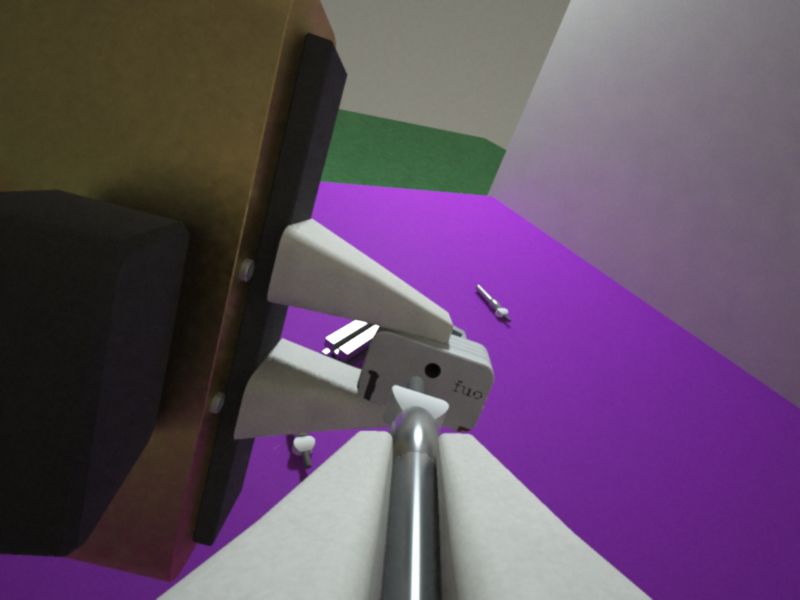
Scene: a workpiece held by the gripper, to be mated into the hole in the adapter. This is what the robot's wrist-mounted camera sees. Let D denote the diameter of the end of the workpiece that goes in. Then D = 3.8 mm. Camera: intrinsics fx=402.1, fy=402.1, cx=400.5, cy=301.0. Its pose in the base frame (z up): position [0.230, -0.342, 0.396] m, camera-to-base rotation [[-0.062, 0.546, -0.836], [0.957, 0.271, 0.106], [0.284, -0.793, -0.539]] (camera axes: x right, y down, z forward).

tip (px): (415, 383)
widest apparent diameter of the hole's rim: 17 px
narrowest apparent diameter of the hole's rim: 15 px
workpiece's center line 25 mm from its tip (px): (414, 444)
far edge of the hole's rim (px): (431, 378)
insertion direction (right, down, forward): [0.11, -0.23, 0.97]
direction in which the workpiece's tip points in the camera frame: [0.04, -0.22, 0.98]
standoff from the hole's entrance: 8.8 mm
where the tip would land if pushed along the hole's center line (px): (418, 368)
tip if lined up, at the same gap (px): (431, 385)
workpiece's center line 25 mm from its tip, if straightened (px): (405, 445)
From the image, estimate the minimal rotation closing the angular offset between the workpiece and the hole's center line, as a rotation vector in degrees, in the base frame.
[1, 2, -3]
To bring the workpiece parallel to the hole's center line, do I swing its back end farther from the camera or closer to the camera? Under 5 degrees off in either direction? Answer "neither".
neither
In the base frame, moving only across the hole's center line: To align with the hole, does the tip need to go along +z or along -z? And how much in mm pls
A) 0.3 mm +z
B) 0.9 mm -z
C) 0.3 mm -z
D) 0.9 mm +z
D
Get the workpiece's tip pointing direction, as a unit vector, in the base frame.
[-0.94, 0.09, -0.34]
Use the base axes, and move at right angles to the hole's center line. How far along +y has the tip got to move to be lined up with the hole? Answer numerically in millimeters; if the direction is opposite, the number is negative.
+3.5
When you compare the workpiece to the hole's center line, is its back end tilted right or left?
right
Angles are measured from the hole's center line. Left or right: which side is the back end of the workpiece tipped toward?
Right
